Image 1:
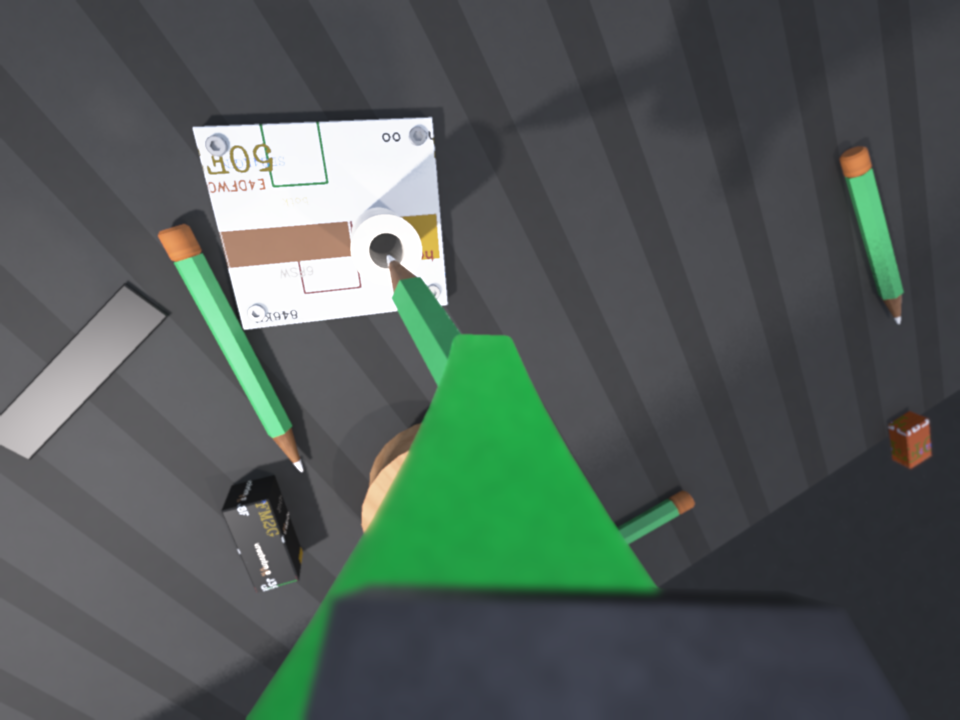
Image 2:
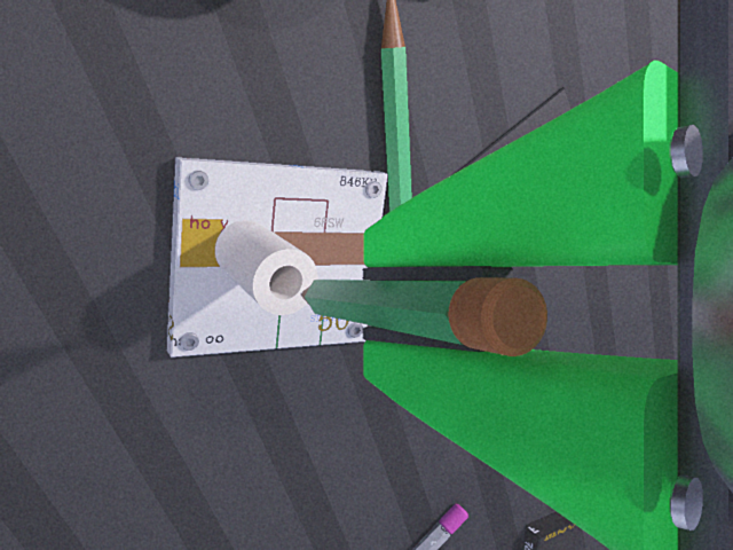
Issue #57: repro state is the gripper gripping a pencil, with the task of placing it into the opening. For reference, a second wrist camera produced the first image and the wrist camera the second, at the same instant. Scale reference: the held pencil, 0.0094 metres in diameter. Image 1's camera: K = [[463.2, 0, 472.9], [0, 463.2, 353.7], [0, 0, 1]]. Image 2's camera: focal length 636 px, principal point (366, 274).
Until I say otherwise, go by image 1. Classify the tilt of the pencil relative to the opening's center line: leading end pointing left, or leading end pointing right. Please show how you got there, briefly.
Leading end at (388, 256)
30 mm back along its center line: (425, 316)
If it were straight, that would be at (399, 279)
The difference has a component of 25.0 px right
At about 4.94 px/mm, that's 25.0 / 4.94 = 5.1 mm
Its tail end leans asin(5.1 / 30) = 10° that way, so its leading end points left
Answer: Left
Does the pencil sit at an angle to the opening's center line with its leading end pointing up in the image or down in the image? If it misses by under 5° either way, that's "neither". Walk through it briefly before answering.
Leading end at (388, 256)
30 mm back along its center line: (425, 316)
If it were straight, that would be at (399, 279)
The difference has a component of 40.2 px down in the image
At about 4.83 px/mm, that's 40.2 / 4.83 = 8.3 mm
Its tail end leans asin(8.3 / 30) = 16° that way, so its leading end points up in the image
Answer: Up
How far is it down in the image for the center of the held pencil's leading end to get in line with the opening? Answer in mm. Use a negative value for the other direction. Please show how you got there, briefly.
Leading end at (388, 256), opening at (387, 251)
Gap along the axis ≈ 10.3 mm
Pushed straight in, it lands at (386, 251)
Its miss has a component of 0.2 px down in the image
Scale that way ≈ 3.68 px/mm
Offset = 0.2 / 3.68 = 0.1 mm
Answer: -0.1
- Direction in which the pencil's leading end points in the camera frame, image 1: [-0.39, -0.57, 0.73]
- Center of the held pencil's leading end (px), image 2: (301, 294)
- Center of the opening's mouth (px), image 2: (286, 282)
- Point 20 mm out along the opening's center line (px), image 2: (315, 306)
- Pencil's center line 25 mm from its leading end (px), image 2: (329, 297)
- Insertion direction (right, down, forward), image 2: [-0.48, -0.29, 0.83]
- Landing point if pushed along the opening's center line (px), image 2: (287, 282)
